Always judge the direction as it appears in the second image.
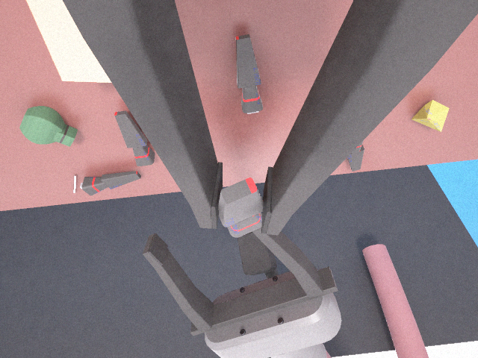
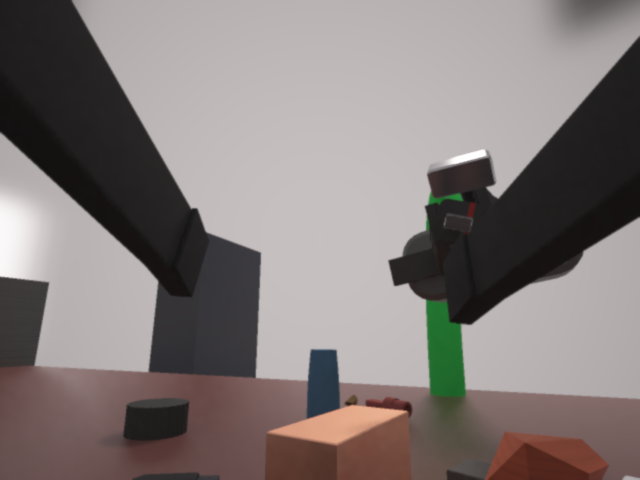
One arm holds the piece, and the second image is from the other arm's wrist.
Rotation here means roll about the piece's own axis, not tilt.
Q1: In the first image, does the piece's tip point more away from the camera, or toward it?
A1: away

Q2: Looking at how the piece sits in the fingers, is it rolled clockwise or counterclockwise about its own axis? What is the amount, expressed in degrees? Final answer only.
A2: clockwise, 29.1°

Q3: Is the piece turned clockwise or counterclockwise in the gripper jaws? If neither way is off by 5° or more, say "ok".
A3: clockwise

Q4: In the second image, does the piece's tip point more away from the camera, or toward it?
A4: toward
